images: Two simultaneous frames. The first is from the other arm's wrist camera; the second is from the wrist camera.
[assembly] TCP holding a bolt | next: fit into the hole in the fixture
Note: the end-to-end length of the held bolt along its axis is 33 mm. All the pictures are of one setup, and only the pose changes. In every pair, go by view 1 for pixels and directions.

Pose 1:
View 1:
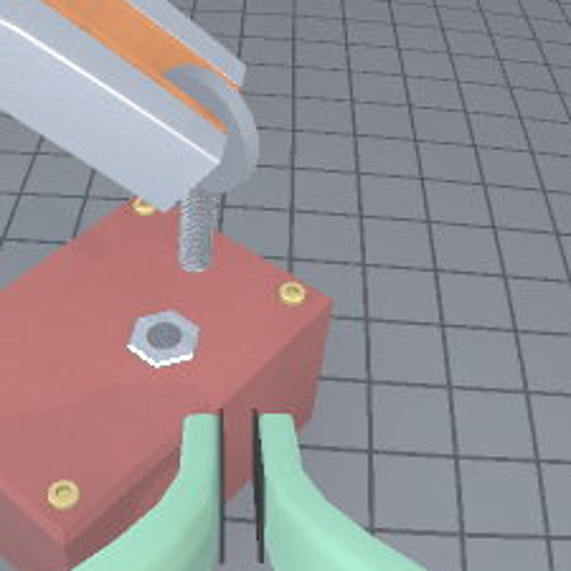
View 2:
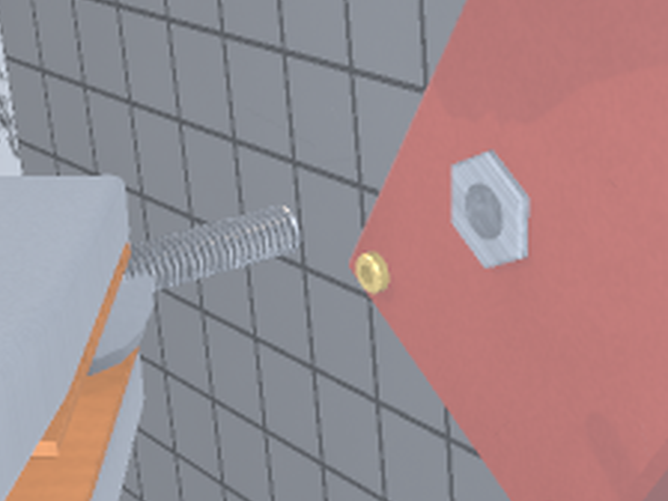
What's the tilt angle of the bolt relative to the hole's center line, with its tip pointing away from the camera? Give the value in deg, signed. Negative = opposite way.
+1
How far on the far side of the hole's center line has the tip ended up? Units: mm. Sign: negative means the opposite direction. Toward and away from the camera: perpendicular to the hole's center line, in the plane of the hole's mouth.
-2.9
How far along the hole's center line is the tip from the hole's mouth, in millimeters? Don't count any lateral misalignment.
20.2 mm

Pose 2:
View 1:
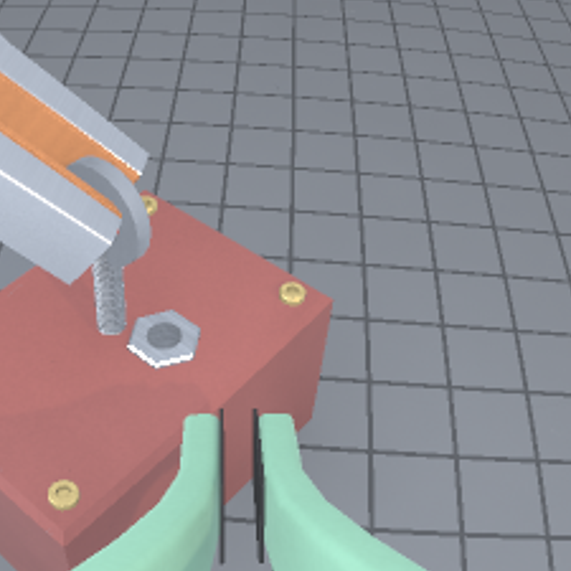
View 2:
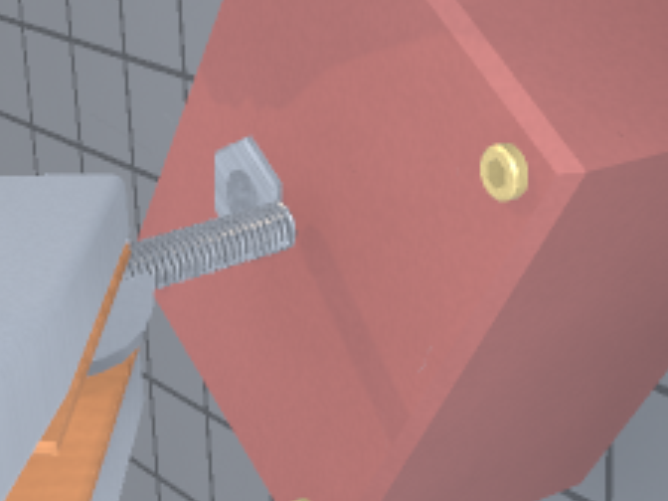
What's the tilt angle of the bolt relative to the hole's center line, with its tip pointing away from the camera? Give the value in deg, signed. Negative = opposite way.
-3
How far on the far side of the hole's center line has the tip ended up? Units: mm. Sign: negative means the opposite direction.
+2.1
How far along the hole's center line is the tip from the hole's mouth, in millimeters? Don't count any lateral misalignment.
1.0 mm
